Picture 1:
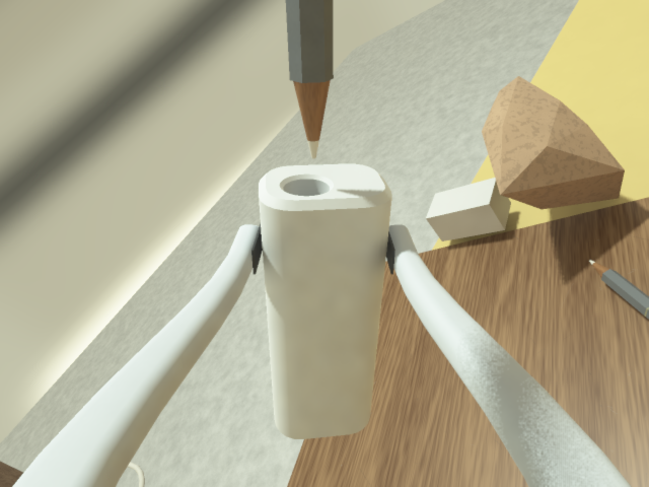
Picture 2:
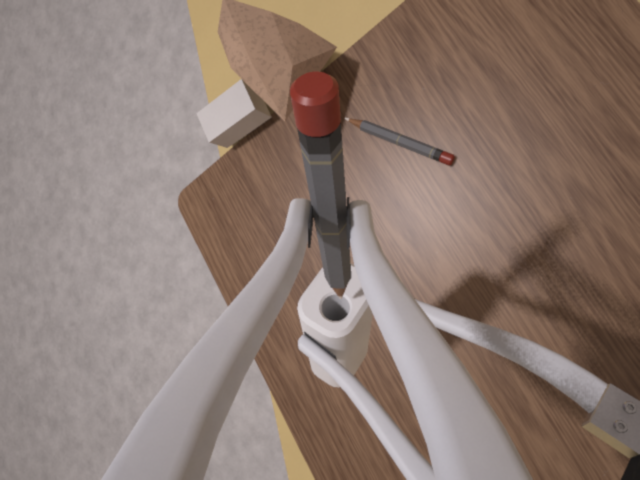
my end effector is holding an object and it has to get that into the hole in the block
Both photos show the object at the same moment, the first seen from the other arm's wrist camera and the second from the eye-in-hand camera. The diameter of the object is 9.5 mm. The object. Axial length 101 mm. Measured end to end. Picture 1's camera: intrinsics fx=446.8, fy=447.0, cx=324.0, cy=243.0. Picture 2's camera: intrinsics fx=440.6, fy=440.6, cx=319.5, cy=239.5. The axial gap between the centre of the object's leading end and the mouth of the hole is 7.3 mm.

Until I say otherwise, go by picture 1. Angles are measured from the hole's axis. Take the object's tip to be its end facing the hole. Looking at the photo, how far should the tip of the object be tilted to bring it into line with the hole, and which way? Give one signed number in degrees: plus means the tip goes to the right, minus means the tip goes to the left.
-2°

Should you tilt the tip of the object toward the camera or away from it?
away

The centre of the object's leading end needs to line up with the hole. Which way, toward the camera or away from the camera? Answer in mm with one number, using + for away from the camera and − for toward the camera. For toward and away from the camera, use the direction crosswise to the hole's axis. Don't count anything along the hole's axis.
1.3
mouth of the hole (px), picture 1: (306, 184)
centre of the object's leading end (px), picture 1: (313, 158)
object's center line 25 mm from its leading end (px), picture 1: (310, 42)
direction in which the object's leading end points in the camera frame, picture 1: [0.02, 0.87, 0.49]
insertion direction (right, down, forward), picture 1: [-0.01, 0.86, 0.52]
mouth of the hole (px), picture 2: (335, 306)
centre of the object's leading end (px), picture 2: (340, 297)
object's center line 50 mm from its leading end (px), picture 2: (331, 228)
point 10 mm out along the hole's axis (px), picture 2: (335, 296)
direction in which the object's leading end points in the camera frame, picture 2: [0.09, 0.52, 0.85]
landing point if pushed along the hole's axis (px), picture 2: (340, 305)
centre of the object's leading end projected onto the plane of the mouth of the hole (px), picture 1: (313, 186)
